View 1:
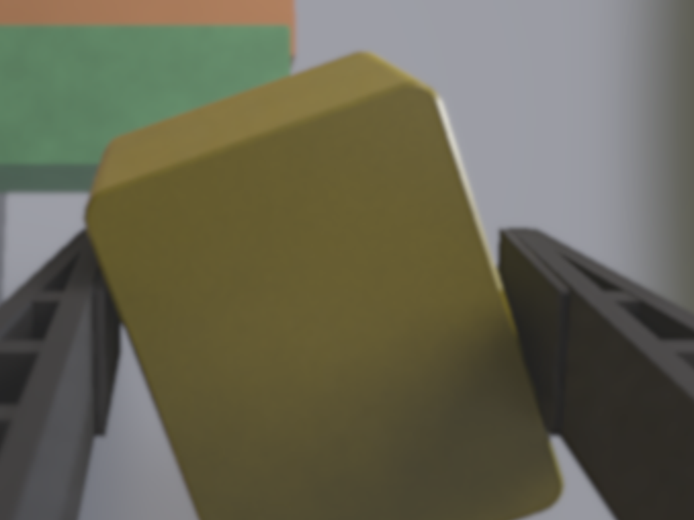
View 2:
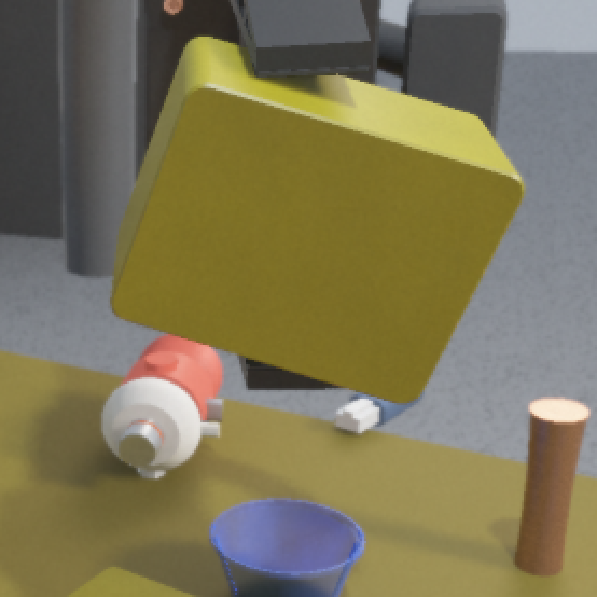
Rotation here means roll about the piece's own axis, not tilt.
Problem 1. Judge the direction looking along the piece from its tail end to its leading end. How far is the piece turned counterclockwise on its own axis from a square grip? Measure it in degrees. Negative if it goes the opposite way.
19.6
